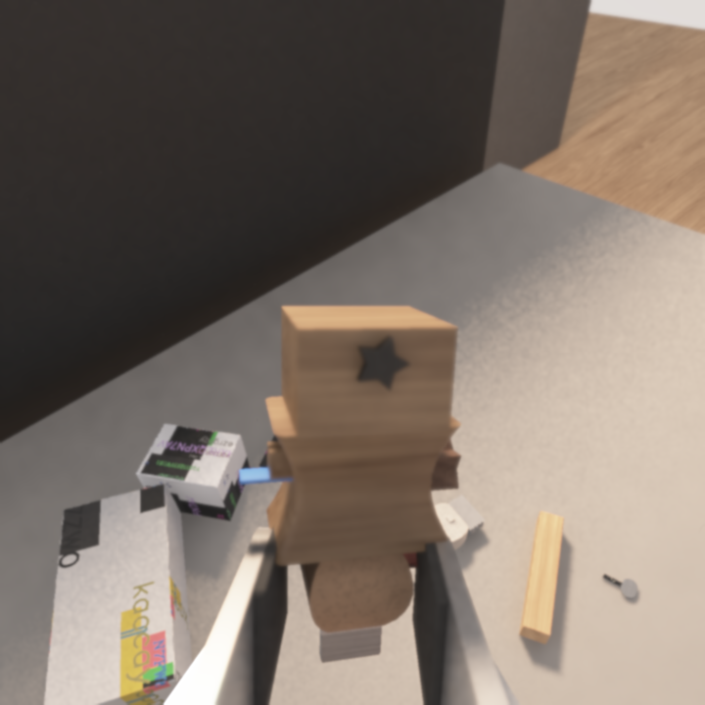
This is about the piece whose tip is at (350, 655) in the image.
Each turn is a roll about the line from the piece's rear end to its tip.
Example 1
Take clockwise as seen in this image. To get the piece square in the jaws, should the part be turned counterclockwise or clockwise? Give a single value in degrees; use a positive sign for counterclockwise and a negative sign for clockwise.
-14
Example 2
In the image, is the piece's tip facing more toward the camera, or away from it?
away
